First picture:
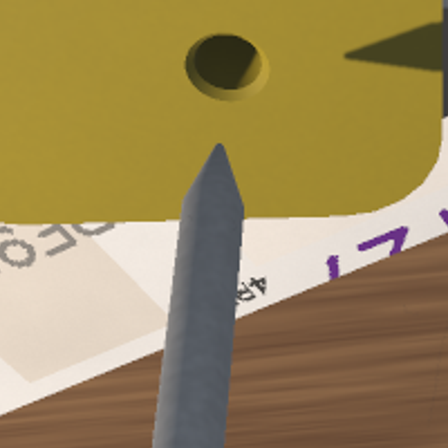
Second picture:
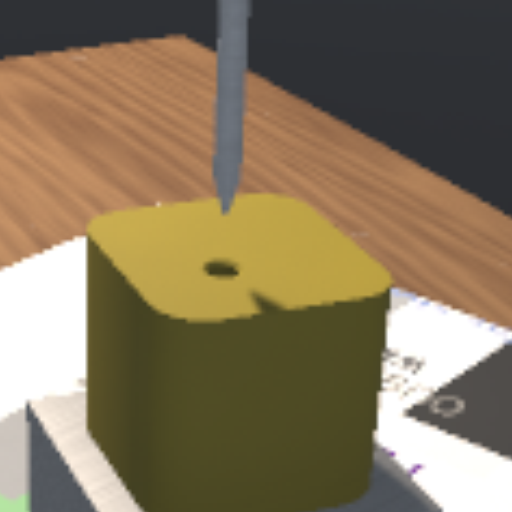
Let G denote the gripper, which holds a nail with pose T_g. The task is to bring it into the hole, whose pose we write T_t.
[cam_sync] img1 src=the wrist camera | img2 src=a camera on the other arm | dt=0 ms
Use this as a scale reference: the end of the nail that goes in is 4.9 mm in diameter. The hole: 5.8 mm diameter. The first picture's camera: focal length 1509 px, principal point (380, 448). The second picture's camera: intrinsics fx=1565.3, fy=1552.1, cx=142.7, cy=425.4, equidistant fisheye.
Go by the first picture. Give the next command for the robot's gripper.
It's lined up and straight, so slide it straight in.
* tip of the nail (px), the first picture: (219, 146)
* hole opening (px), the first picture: (227, 67)
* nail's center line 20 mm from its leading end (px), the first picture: (200, 327)
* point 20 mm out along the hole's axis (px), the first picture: (211, 229)
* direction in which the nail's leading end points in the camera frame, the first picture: [0.00, -0.78, 0.62]
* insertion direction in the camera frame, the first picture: [0.00, -0.78, 0.62]
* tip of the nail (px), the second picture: (225, 215)
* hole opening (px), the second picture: (222, 268)
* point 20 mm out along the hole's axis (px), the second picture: (227, 163)
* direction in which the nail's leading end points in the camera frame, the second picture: [-0.02, 0.86, 0.51]
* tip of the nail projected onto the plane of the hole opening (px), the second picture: (222, 268)
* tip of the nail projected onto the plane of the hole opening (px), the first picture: (227, 67)
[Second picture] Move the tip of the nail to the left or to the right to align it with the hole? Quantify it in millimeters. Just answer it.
0.0 mm
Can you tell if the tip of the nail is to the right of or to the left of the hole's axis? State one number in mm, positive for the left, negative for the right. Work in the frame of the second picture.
0.0
